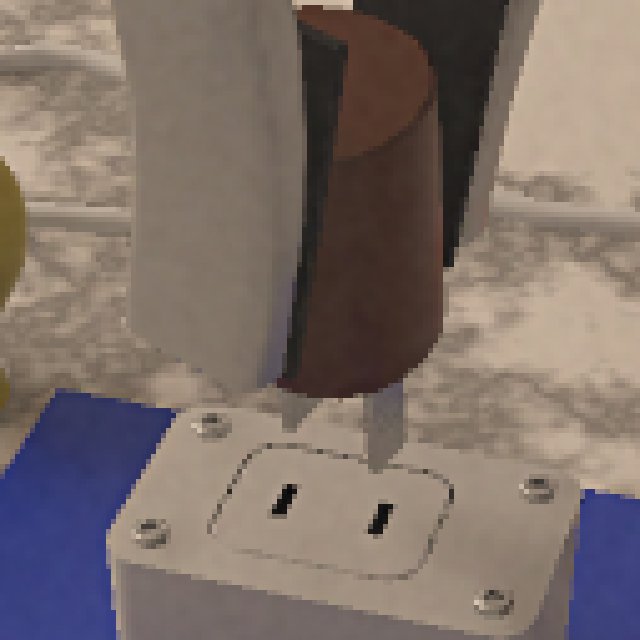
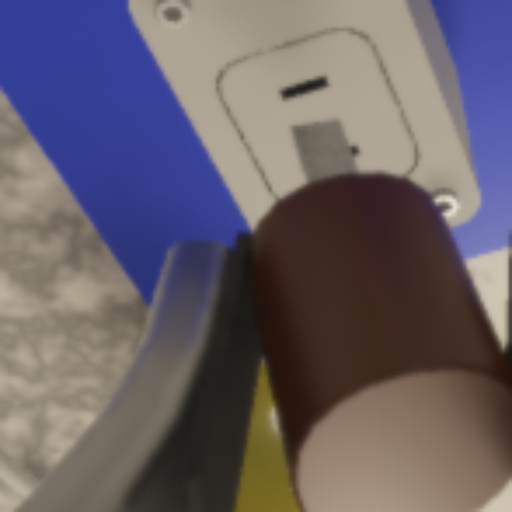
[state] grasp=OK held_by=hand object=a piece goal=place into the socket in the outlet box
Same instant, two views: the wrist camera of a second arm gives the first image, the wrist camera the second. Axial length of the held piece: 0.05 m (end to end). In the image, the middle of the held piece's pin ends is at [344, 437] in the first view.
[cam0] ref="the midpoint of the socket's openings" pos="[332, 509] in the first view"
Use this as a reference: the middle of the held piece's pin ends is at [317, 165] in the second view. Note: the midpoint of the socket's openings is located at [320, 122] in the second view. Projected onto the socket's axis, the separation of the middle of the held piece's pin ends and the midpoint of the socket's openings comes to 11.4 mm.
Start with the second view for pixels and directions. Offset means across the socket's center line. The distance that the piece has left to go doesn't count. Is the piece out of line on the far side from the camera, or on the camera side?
On the camera side, 1.6 mm.
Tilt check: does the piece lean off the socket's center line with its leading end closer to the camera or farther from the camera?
farther
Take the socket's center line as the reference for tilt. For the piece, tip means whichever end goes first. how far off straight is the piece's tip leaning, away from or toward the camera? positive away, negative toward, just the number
+3°
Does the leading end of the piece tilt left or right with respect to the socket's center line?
left
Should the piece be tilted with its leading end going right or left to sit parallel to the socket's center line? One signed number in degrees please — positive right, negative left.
10
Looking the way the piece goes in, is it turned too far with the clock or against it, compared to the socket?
With it
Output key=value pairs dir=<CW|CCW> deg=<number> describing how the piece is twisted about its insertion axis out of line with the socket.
dir=CW deg=18
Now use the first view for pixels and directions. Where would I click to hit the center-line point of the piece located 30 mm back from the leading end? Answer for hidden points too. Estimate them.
[326, 241]
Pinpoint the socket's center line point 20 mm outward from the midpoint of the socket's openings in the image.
[330, 374]
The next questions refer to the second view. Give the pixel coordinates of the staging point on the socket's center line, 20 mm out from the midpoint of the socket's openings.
[324, 218]
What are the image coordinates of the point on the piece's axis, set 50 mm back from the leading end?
[413, 459]
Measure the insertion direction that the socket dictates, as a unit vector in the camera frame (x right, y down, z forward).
[-0.07, -0.61, 0.79]
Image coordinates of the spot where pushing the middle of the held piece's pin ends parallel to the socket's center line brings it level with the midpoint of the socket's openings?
[316, 113]
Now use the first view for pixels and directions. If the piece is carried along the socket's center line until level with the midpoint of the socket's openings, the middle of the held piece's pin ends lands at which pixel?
[345, 512]
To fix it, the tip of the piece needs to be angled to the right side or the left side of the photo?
It needs to be angled to the left side.
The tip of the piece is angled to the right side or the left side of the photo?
It is angled to the right side.
